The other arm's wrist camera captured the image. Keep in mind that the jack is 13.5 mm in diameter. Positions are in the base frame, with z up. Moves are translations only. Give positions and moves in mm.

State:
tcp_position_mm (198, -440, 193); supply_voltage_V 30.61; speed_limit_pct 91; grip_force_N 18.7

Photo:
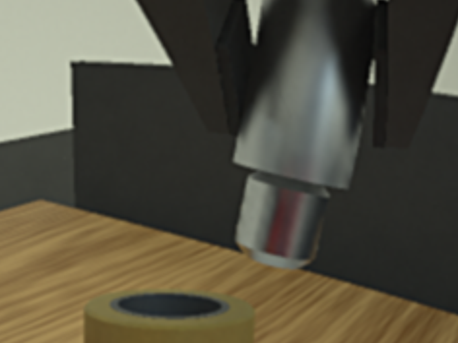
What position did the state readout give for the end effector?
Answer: (198, -440, 193)
